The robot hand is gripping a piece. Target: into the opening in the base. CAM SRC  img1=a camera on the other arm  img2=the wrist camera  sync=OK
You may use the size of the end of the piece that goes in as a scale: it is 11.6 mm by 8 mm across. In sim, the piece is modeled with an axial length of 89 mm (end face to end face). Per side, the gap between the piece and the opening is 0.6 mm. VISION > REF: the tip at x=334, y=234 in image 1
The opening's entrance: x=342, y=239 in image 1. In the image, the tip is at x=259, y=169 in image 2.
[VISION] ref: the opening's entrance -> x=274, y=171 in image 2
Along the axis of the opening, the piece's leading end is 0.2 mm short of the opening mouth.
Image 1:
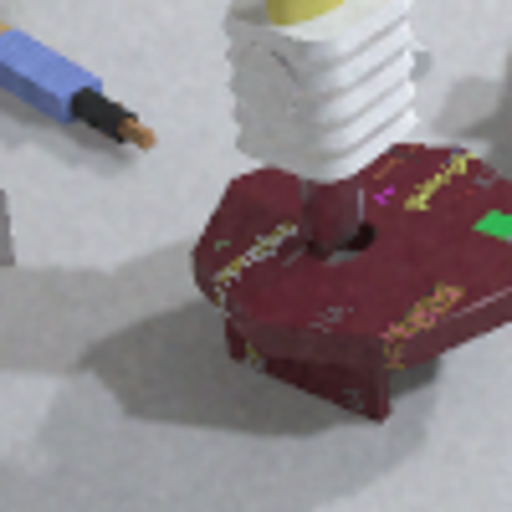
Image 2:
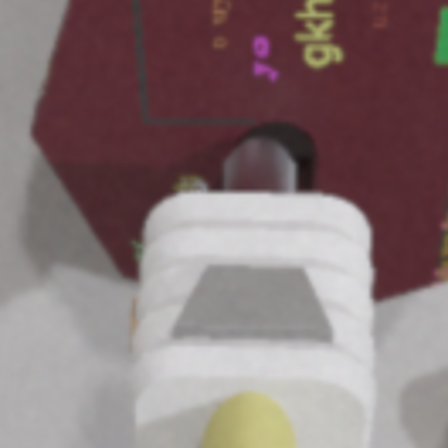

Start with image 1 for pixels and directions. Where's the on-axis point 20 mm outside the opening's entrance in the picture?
x=333, y=139
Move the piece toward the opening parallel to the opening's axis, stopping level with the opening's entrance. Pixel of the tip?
x=334, y=235
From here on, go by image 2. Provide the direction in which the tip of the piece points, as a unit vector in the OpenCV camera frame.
[0.05, -0.81, 0.58]
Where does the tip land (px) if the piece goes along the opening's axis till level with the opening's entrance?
x=259, y=168
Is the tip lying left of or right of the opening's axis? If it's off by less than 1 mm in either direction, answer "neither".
left
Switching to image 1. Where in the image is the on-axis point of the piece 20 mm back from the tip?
x=326, y=134
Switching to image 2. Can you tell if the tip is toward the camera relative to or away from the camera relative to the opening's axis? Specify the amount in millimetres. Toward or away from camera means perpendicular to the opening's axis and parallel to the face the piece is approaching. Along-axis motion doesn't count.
0.4 mm toward
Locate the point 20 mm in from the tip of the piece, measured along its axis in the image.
x=254, y=286
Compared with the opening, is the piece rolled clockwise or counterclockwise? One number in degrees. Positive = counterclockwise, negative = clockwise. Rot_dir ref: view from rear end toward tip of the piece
-2
